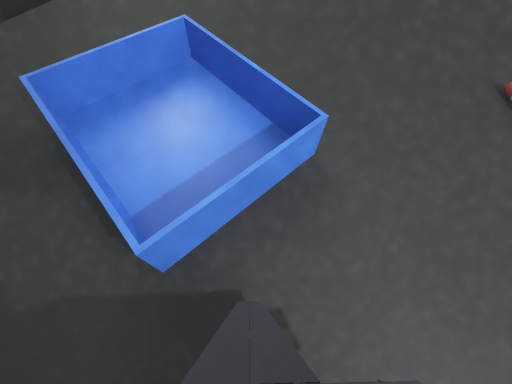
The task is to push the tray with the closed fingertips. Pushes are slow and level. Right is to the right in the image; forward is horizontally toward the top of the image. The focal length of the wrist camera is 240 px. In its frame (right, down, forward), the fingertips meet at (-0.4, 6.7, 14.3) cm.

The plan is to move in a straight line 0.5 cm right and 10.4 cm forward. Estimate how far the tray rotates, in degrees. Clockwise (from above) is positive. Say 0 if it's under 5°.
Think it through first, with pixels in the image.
The push goes from (249, 304) to (257, 163).
In the image, it goes mostly up.
The center of mass is at (178, 124).
The push's line passes right of the center of mass.
Pushing up, right of the center of mass, turns it counterclockwise.
Answer: -11
